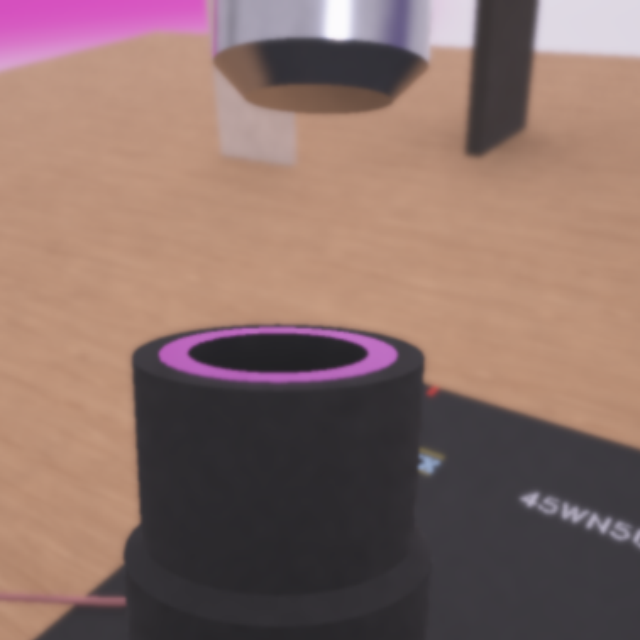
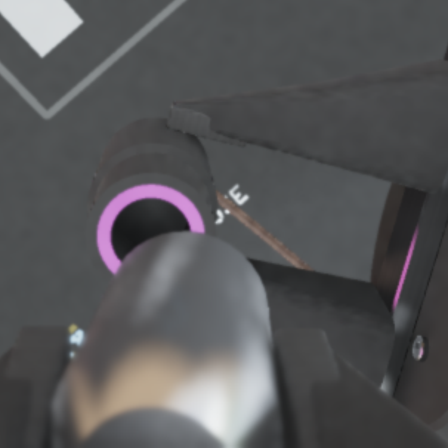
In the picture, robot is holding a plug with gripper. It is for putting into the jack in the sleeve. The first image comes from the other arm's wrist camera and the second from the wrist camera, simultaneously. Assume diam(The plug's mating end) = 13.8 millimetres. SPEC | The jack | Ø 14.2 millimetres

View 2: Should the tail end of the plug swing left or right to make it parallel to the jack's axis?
right
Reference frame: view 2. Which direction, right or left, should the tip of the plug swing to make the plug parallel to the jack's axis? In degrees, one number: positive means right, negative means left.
-6
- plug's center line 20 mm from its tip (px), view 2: (182, 330)
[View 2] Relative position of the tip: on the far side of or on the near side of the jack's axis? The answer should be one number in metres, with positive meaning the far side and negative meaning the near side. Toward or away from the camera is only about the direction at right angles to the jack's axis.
-0.0009
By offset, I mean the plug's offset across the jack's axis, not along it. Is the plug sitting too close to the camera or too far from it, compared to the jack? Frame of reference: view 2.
Too close
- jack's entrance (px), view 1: (277, 351)
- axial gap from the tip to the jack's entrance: 0.0180 m
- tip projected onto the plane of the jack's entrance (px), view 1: (313, 370)
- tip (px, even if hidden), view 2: (193, 272)
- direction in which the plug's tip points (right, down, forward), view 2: [0.09, -0.09, 0.99]
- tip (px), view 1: (318, 100)
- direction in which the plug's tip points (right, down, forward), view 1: [-0.04, 0.98, 0.18]
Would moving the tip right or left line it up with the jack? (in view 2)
left
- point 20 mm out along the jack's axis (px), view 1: (278, 77)
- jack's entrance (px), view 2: (150, 236)
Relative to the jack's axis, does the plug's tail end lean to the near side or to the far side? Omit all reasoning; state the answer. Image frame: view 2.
near side
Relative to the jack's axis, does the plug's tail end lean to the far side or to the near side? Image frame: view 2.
near side
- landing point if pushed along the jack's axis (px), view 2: (188, 230)
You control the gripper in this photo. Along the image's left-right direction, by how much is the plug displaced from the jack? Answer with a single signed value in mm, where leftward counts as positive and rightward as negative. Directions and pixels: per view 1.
-2.7 mm
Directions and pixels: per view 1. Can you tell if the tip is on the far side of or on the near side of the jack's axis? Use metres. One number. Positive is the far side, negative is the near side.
-0.0061
